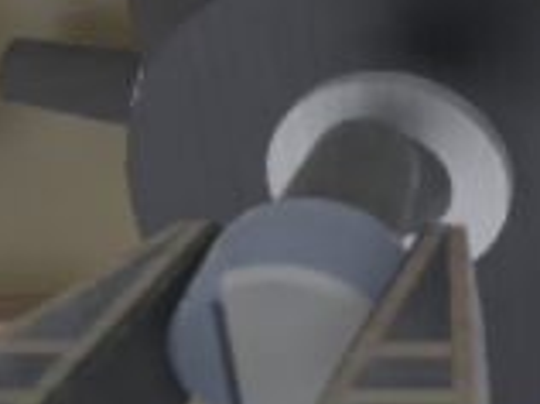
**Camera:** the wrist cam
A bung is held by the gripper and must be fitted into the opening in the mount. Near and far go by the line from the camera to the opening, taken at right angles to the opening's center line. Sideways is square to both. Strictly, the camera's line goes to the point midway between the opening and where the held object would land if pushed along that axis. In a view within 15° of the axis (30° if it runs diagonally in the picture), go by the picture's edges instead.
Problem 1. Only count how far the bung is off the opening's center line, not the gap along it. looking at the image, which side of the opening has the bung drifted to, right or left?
left

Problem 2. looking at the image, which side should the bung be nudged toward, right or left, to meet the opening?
right

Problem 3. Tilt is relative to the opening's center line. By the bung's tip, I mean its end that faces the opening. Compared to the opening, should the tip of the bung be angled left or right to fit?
Right.

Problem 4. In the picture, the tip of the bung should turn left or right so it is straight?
right

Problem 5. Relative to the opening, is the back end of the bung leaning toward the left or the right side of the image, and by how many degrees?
Toward the right side, 4 degrees

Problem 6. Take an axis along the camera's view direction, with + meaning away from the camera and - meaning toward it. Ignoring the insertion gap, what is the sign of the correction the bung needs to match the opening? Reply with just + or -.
+

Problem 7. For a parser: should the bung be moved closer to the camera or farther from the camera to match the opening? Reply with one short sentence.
It should be moved farther from the camera.
